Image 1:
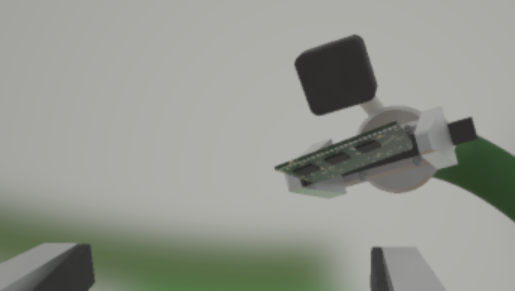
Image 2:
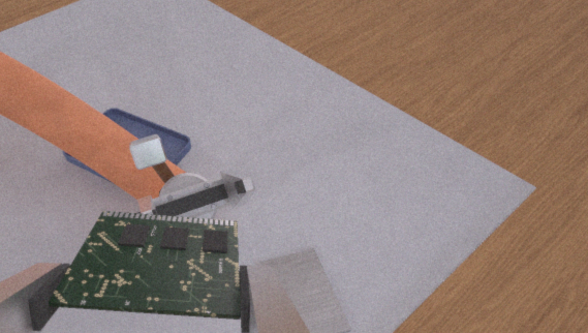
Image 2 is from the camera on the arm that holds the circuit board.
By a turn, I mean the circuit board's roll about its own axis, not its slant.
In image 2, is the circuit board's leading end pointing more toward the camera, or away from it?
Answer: away

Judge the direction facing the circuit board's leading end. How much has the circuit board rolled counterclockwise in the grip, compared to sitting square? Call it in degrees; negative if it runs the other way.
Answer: 4.4
